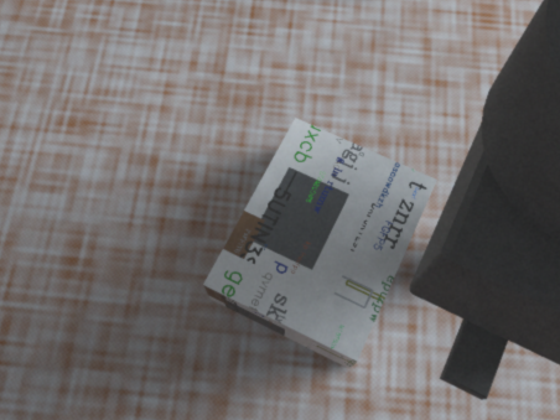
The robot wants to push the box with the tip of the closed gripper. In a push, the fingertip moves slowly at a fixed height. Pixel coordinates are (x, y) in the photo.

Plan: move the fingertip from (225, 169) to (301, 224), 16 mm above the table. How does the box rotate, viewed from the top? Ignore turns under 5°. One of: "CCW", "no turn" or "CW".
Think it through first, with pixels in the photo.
In the photo, it goes mostly right.
The center of mass is at (321, 240).
The push's line passes through the center of mass.
Pushing right, through the center of mass, slides it with almost no turn.
Answer: no turn
